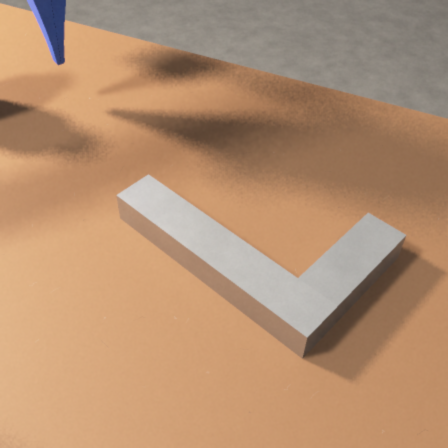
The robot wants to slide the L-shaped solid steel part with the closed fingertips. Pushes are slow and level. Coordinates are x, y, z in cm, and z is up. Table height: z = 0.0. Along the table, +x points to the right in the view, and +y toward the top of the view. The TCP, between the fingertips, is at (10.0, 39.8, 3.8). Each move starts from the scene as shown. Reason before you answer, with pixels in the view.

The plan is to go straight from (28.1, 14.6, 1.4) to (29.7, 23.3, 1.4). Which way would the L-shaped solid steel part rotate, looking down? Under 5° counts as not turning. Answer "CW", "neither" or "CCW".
Center of mass: (260, 260)
Path: (321, 369) to (331, 244)
Looking along the push, its line passes 4.2 cm right of the center of mass.
Pushing on the right turns it counterclockwise.
Answer: CCW

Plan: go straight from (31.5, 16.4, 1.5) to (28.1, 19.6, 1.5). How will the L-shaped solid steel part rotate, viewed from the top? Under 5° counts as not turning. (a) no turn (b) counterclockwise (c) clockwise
Center of mass: (260, 260)
Path: (380, 339) to (311, 290)
Looking along the push, its line passes 0.1 cm right of the center of mass.
That leaves almost no lever to turn it.
Answer: a
